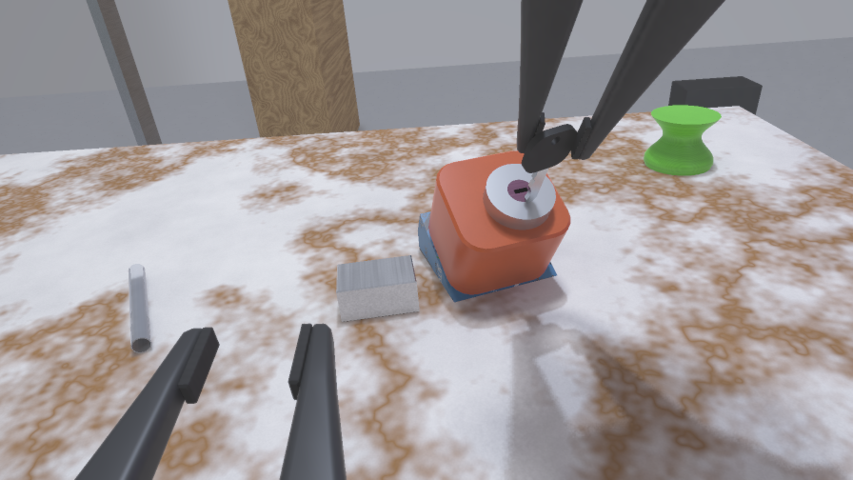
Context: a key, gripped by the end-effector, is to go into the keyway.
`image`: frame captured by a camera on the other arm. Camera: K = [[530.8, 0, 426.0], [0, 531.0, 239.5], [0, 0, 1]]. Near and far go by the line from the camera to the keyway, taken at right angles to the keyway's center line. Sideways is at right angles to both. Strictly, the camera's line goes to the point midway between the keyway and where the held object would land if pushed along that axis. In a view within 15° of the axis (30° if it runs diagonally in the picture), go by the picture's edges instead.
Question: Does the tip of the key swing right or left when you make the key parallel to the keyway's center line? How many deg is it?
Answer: 0°
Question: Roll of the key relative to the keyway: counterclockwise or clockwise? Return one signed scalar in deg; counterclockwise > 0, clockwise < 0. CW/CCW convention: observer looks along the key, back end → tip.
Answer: 7
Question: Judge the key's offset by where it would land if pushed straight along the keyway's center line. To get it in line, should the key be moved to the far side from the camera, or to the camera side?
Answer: To the far side from the camera, 4 mm.
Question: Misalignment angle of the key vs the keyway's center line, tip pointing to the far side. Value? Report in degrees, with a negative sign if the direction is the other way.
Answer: 0
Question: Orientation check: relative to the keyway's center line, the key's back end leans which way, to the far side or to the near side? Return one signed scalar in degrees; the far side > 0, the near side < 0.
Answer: 0
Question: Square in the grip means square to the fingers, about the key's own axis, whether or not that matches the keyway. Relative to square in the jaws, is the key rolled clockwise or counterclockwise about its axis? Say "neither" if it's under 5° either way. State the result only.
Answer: Counterclockwise
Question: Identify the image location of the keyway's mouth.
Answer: (521, 190)
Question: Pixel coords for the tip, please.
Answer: (527, 201)
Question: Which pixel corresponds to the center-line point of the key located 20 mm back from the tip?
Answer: (540, 170)
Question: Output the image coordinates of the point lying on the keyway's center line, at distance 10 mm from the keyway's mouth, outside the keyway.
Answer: (526, 175)
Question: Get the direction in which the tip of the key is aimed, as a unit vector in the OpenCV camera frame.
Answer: [-0.09, 0.54, 0.84]
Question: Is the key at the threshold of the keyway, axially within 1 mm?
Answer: Yes
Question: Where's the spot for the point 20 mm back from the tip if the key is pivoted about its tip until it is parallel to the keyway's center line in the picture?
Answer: (540, 170)
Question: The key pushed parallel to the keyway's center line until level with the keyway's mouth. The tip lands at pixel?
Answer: (527, 201)
